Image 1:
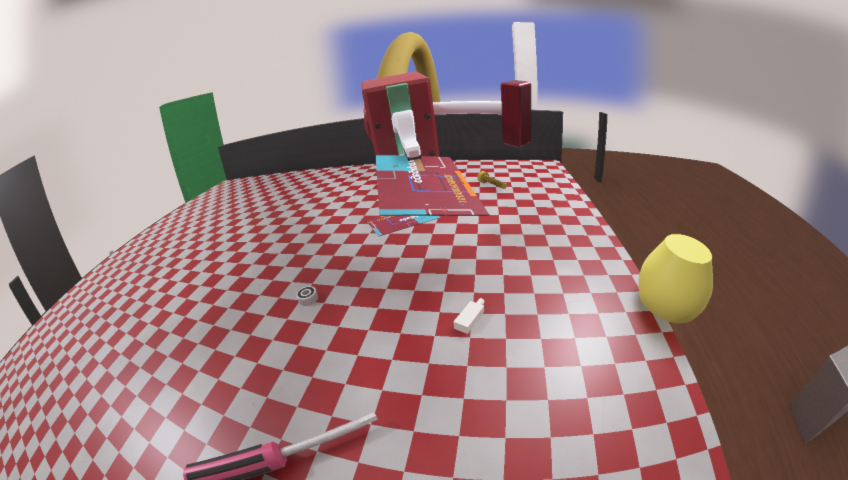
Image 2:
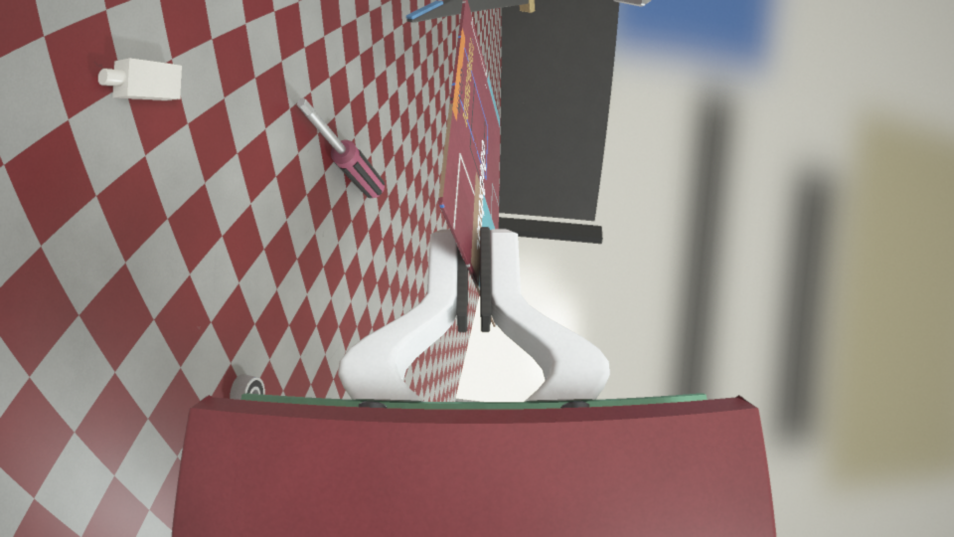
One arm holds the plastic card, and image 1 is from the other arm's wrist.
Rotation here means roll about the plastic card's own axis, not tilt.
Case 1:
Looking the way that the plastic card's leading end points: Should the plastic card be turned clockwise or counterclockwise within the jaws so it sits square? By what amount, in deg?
13° clockwise

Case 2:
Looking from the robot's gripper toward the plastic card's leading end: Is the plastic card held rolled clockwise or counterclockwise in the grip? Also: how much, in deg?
13° counterclockwise

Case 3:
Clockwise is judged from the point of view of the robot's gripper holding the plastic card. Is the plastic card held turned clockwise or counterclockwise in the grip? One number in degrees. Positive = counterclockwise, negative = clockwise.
13
